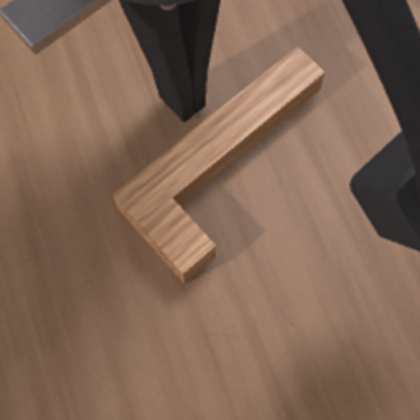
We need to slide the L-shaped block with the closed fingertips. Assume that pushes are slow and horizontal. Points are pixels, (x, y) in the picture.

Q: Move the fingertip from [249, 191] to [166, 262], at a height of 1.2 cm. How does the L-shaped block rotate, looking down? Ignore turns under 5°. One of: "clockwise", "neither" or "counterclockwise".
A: clockwise
